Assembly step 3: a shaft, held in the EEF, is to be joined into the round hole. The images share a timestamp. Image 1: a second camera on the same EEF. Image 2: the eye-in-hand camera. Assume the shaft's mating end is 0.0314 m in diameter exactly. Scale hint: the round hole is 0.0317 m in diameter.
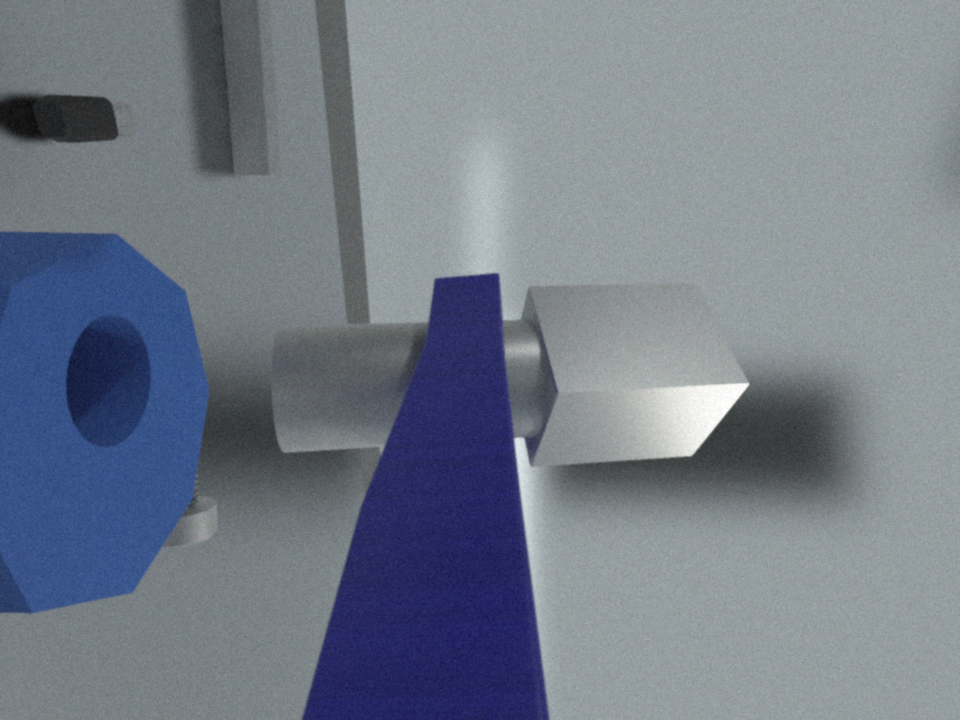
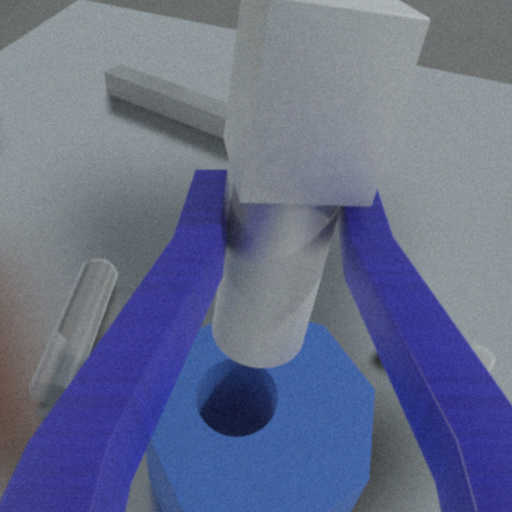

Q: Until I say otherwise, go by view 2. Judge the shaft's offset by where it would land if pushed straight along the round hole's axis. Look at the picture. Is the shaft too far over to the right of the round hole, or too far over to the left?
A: right

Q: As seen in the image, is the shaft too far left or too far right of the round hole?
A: Too far right

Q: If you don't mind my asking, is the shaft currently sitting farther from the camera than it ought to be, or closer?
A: farther

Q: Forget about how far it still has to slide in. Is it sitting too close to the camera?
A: No

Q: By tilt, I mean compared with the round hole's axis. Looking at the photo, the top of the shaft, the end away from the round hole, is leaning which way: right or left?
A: right

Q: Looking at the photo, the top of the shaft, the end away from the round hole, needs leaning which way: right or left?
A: left

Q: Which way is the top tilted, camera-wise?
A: Away from the camera.

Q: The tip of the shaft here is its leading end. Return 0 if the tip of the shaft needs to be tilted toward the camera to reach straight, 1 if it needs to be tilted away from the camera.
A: 1

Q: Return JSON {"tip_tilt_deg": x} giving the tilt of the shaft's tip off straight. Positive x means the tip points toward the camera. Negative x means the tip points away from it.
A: {"tip_tilt_deg": 9}
